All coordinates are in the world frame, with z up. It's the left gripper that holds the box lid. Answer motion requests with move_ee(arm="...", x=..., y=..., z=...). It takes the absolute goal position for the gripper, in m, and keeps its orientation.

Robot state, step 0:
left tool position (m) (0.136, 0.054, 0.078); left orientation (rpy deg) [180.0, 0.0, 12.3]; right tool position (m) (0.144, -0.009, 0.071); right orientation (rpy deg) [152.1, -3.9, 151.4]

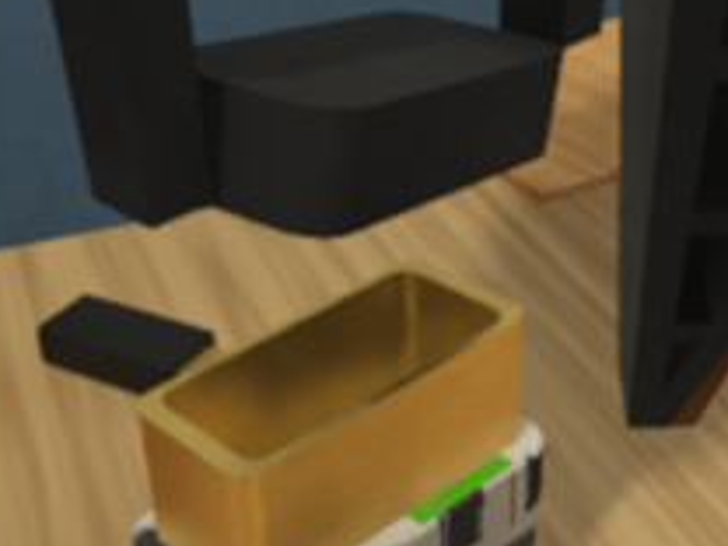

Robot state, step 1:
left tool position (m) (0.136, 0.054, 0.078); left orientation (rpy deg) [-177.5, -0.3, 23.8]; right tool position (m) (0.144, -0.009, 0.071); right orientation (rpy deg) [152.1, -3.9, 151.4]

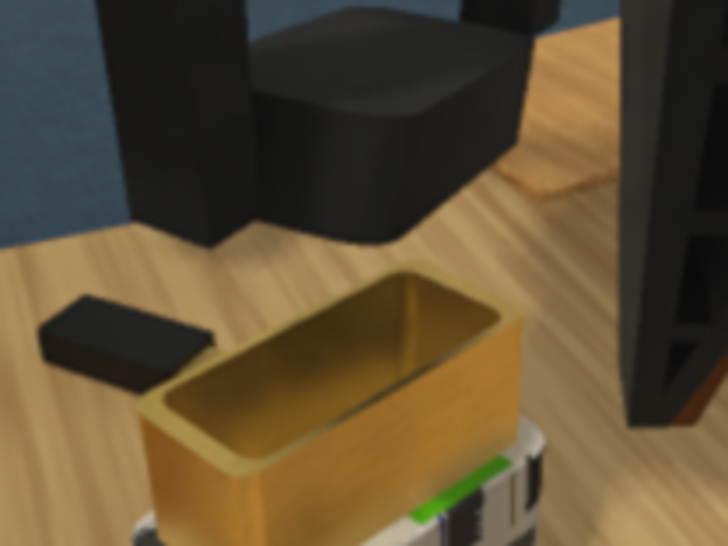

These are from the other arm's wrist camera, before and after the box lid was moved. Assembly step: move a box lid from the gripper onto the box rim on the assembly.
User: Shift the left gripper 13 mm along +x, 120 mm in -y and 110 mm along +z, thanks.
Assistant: move_ee(arm="left", x=0.149, y=-0.066, z=0.188)
